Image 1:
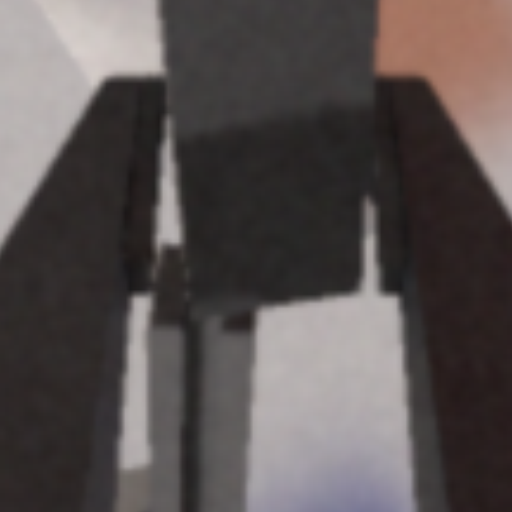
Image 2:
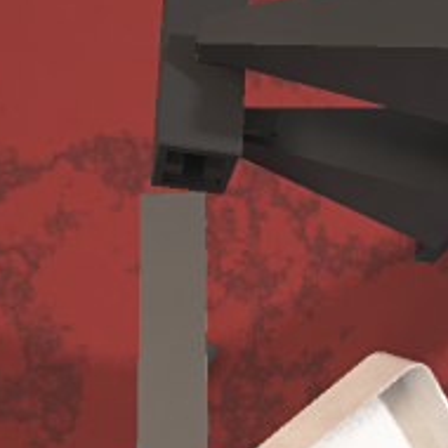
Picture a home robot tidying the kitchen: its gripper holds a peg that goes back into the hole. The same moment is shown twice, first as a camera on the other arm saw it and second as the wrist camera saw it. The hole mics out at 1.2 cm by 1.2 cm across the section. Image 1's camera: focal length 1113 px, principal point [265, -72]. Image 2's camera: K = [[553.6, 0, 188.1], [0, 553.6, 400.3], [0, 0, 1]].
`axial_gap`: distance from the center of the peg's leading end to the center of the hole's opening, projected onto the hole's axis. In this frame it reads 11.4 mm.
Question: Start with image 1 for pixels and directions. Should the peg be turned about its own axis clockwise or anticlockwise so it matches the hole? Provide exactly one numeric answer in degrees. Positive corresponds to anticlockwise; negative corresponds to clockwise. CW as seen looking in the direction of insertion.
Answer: -12

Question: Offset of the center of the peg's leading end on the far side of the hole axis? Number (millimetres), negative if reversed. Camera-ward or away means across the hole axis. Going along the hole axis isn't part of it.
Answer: 3.3

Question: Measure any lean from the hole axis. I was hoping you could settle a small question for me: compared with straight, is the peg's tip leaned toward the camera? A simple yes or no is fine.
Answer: No

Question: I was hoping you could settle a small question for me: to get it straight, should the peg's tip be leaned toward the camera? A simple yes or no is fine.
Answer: Yes

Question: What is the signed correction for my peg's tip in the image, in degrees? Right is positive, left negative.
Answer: -4°

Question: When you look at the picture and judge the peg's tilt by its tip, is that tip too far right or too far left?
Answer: The tip is too far right.

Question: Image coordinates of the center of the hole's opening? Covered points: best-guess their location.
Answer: [263, 238]

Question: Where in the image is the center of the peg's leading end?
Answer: [205, 286]

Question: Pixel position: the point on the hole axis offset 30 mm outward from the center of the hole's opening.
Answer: [268, 408]

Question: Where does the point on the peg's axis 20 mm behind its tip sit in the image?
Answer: [203, 401]

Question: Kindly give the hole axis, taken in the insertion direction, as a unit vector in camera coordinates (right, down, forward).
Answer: [-0.02, -0.80, -0.60]

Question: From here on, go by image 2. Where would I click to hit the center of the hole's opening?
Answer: [193, 171]

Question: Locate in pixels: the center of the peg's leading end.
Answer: [175, 209]

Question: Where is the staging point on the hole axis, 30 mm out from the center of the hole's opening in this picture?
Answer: [185, 316]

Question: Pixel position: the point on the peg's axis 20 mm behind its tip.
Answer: [174, 311]

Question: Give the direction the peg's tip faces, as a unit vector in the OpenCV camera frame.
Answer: [0.00, -0.98, 0.20]

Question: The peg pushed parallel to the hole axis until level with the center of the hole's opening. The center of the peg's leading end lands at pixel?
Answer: [178, 152]

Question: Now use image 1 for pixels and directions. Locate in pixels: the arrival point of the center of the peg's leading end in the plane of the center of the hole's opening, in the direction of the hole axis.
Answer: [200, 215]

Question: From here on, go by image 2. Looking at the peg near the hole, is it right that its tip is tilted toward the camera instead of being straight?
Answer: No

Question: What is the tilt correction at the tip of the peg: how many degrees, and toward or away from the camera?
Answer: 4° toward the camera
